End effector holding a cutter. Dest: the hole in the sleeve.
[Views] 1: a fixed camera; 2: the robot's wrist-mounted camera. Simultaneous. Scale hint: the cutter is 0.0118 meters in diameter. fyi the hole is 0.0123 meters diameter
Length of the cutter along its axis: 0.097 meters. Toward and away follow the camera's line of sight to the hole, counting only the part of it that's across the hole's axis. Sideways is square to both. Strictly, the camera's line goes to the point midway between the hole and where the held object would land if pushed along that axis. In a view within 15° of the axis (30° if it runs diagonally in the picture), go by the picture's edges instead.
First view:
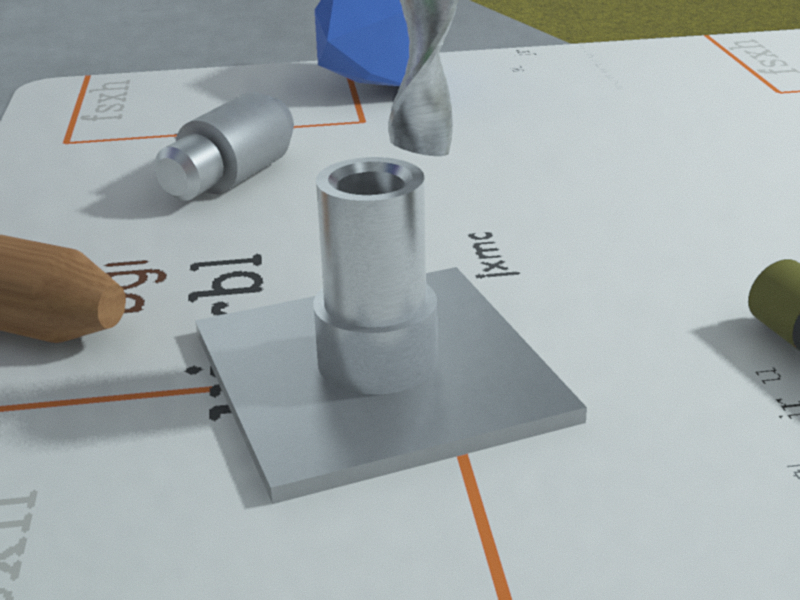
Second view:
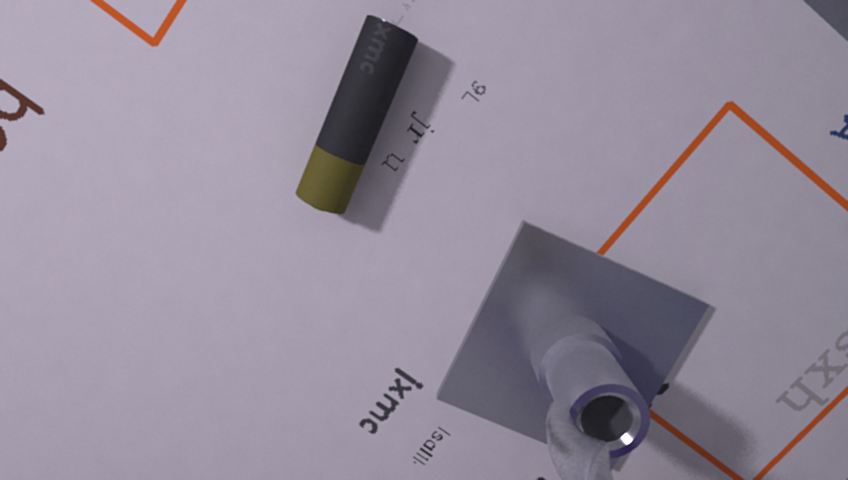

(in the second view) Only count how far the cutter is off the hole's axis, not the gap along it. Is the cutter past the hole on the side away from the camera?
No
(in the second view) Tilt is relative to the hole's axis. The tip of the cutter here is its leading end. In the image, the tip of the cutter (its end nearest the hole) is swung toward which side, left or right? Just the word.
left
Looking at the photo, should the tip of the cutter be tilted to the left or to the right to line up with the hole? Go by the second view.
To the right.
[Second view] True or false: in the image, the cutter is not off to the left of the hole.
False
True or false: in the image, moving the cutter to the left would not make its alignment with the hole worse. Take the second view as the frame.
False
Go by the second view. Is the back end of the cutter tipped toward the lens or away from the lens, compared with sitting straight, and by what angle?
Toward the lens, 5°
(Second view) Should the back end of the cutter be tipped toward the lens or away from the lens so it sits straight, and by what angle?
Away from the lens, 5°
